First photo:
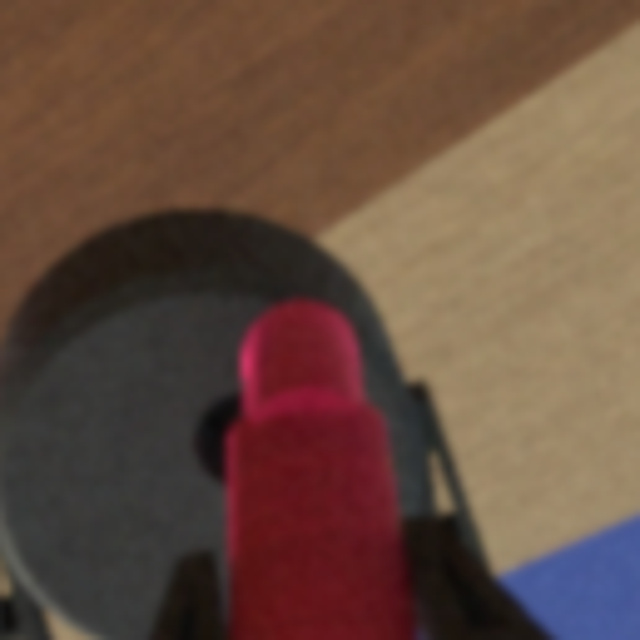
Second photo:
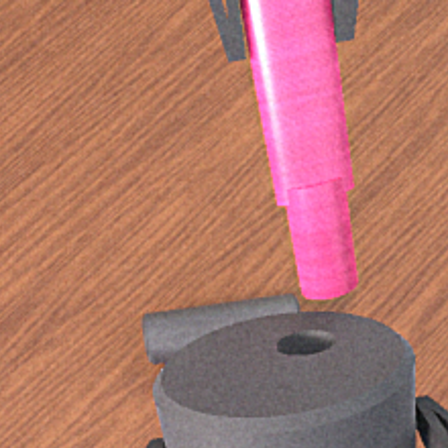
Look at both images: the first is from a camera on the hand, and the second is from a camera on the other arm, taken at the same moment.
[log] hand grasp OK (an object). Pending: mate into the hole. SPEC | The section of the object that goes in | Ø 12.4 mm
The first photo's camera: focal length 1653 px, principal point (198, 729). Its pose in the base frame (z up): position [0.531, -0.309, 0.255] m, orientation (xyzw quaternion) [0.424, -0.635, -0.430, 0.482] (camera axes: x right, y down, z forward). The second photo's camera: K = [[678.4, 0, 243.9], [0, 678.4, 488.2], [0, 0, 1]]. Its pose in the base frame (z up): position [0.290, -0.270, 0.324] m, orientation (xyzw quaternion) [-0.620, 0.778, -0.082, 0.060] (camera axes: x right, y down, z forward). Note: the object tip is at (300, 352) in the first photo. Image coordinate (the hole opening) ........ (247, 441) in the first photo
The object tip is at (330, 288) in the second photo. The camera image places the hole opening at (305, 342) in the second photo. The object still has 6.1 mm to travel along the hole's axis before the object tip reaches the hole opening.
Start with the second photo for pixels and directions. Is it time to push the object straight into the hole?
Not yet. Tilt the object's tail end 4° to the right, pivoting on its tip. Move the object 6.2 mm to the left and 13.2 mm nearer to the camera. Then slide it straight in.
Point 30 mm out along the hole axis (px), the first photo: (269, 572)
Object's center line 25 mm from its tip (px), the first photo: (308, 457)
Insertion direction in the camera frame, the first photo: [-0.05, -0.59, 0.81]
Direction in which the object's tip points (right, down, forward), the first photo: [0.02, -0.59, 0.80]
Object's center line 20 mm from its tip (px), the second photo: (315, 193)
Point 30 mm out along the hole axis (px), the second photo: (289, 189)
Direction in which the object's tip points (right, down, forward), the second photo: [0.22, 0.81, 0.55]
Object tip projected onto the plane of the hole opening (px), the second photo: (332, 315)
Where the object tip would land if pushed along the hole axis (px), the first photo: (294, 330)
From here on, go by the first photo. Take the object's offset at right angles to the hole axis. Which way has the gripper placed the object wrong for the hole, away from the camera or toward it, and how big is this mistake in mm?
Toward the camera, 12.3 mm.
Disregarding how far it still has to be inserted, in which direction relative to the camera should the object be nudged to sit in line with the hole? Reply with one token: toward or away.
away
